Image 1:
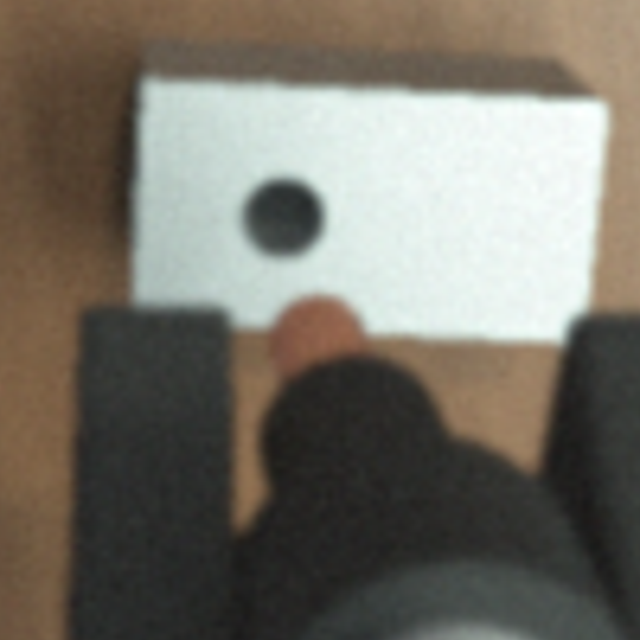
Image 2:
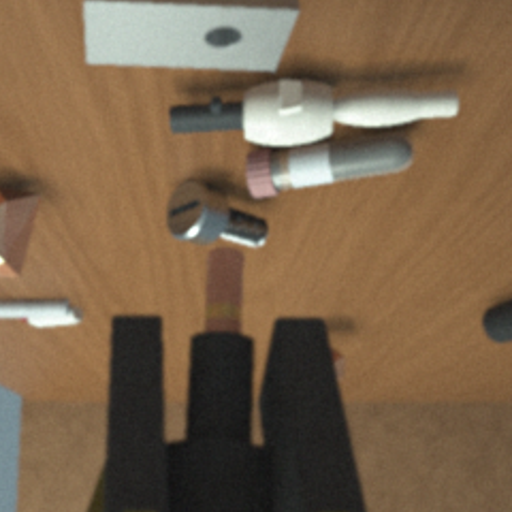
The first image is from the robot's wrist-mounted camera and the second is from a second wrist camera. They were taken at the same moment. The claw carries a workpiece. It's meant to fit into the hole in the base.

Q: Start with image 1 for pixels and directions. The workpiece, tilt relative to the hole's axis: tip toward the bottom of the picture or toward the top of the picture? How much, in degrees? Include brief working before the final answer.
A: Tip at [316, 336]
30 mm back along its center line: [399, 586]
If it were straight, that would be at [361, 521]
The difference has a component of 66.4 px toward the bottom of the picture
At about 20.95 px/mm, that's 66.4 / 20.95 = 3.2 mm
Its tail end leans asin(3.2 / 30) = 6° that way, so its tip points toward the top of the picture
=> Up, 6°
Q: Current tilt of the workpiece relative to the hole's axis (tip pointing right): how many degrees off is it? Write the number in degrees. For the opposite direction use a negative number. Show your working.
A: Tip at [316, 336]
30 mm back along its center line: [399, 586]
If it were straight, that would be at [361, 521]
The difference has a component of 40.0 px right
At about 22.32 px/mm, that's 40.0 / 22.32 = 1.8 mm
Its tail end leans asin(1.8 / 30) = 3° that way, so its tip points left
=> -3
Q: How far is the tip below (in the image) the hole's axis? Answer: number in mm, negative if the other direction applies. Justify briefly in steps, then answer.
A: Tip at [316, 336], hole at [283, 218]
Gap along the axis ≈ 36.4 mm
Pushed straight in, it lands at [282, 198]
Its miss has a component of 19.9 px toward the top of the picture
Scale that way ≈ 13.52 px/mm
Offset = 19.9 / 13.52 = 1.5 mm
=> -1.5
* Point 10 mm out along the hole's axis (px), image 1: [291, 251]
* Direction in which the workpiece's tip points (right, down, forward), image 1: [-0.08, -0.37, 0.93]
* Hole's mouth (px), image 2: [223, 37]
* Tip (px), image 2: [225, 253]
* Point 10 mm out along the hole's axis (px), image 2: [224, 93]
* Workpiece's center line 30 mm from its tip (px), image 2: [218, 446]
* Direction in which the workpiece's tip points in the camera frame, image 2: [0.07, -0.95, 0.32]
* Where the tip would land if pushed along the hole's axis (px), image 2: [223, 42]
